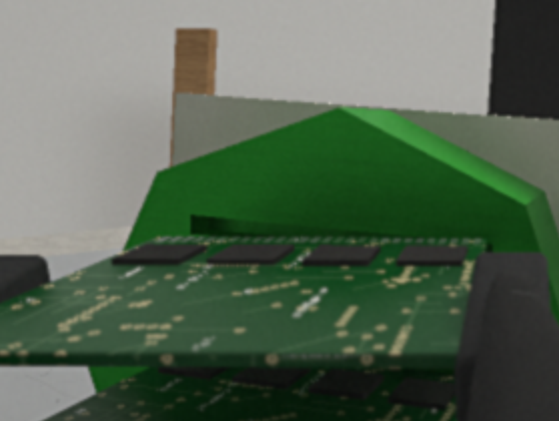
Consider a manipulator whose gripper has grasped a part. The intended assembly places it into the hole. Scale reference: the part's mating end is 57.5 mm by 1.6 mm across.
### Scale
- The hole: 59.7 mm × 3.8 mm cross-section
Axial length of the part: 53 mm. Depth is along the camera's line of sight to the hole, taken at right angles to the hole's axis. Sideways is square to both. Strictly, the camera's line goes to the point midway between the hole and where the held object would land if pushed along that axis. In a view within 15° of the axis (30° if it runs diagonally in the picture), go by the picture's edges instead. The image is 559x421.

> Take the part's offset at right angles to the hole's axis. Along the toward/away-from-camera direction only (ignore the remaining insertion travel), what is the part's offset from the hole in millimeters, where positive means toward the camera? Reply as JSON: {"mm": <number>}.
{"mm": 1.2}
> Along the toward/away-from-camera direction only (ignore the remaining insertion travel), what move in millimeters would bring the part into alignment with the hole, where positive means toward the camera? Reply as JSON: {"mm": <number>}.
{"mm": -1.2}
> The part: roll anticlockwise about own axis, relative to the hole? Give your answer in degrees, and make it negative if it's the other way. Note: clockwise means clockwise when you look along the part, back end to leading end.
3
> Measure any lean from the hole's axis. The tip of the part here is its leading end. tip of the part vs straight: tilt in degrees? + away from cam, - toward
+7°
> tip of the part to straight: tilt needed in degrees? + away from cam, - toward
-7°
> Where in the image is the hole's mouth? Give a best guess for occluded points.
[336, 239]
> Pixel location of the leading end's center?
[323, 241]
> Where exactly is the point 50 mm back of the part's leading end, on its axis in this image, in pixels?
[188, 349]
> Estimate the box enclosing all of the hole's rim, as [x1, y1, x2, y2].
[189, 214, 493, 264]
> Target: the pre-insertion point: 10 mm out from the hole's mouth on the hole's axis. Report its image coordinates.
[312, 248]
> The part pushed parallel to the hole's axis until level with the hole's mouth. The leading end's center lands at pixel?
[341, 234]
